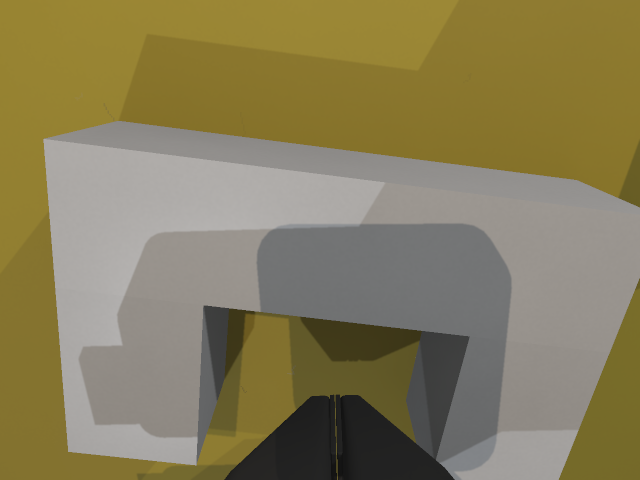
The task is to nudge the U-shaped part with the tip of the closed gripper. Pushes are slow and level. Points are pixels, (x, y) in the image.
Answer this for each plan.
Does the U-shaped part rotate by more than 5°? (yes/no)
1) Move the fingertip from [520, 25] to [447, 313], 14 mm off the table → yes
